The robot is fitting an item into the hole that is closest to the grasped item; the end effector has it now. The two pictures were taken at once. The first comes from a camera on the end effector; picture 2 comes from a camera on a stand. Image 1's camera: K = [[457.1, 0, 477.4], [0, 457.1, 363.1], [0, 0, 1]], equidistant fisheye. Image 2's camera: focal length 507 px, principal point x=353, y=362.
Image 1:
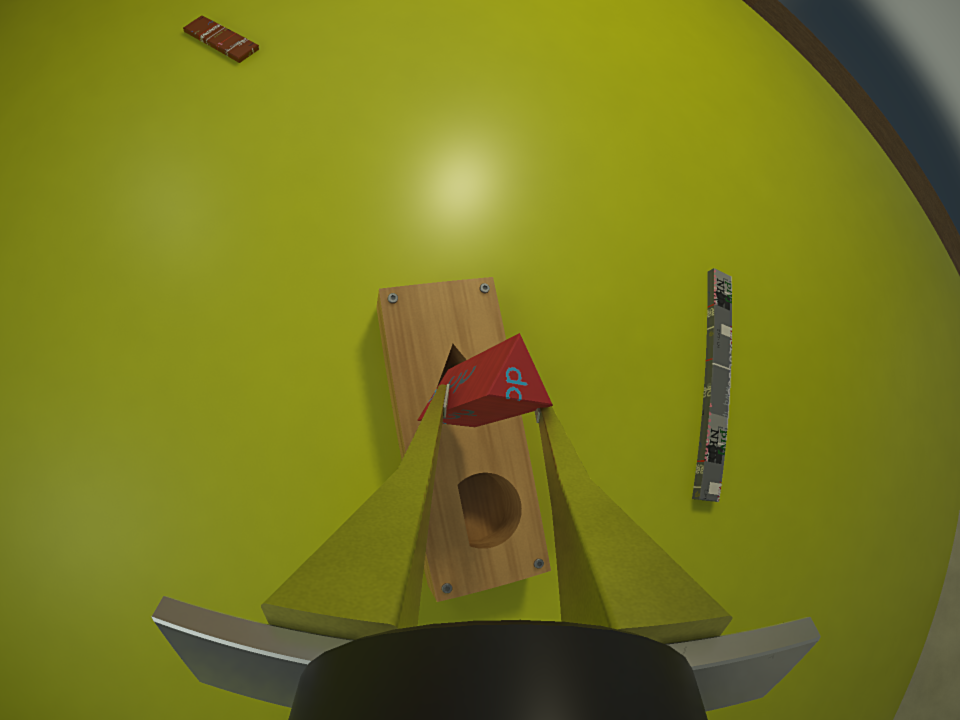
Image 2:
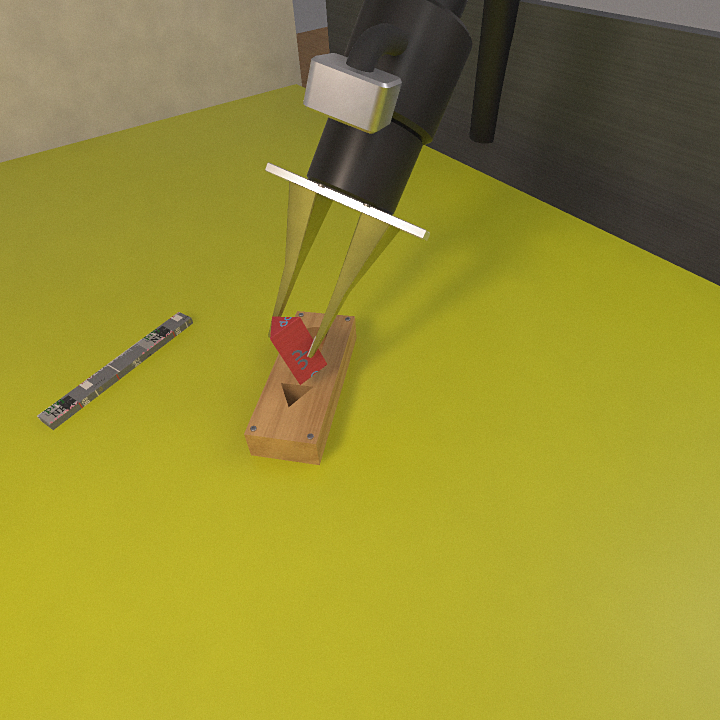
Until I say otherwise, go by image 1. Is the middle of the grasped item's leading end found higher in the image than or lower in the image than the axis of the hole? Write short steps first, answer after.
Tip at x=446, y=405, hole at x=459, y=377
Gap along the axis ≈ 12.8 mm
Pushed straight in, it lands at x=441, y=408
Its miss has a component of 32.4 px toward the bottom of the picture
Scale that way ≈ 2.28 px/mm
Offset = 32.4 / 2.28 = 14.2 mm
Answer: Lower
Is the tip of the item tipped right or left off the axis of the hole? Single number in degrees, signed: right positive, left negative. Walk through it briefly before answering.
Tip at x=446, y=405
30 mm back along its center line: x=487, y=390
If it were straight, that would be at x=463, y=396
The difference has a component of 25.1 px right
At about 2.81 px/mm, that's 25.1 / 2.81 = 8.9 mm
Its tail end leans asin(8.9 / 30) = 17° that way, so its tip points left
Answer: -17
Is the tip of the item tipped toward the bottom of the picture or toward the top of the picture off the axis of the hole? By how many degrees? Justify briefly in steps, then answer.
Tip at x=446, y=405
30 mm back along its center line: x=487, y=390
If it were straight, that would be at x=463, y=396
The difference has a component of 7.9 px toward the top of the picture
At about 2.87 px/mm, that's 7.9 / 2.87 = 2.8 mm
Its tail end leans asin(2.8 / 30) = 5° that way, so its tip points toward the bottom of the picture
Answer: Down, 5°
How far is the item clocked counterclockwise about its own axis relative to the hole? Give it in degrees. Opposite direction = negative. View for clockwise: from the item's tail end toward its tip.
-14
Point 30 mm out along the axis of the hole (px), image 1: x=476, y=364
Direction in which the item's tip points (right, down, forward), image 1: [-0.53, 0.26, 0.81]
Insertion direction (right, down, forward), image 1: [-0.25, 0.19, 0.95]
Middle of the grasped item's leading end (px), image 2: x=309, y=370
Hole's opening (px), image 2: x=294, y=392
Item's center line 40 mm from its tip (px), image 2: x=286, y=333
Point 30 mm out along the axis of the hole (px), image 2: x=288, y=365
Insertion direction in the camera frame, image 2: [0.05, 0.70, 0.71]
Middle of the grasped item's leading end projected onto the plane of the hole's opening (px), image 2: x=311, y=382
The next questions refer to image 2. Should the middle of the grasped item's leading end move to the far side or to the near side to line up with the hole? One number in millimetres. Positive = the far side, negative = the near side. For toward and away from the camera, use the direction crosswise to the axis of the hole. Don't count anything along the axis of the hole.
-7.3
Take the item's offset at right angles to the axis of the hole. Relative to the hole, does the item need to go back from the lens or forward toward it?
Forward toward the lens, 7.3 mm.
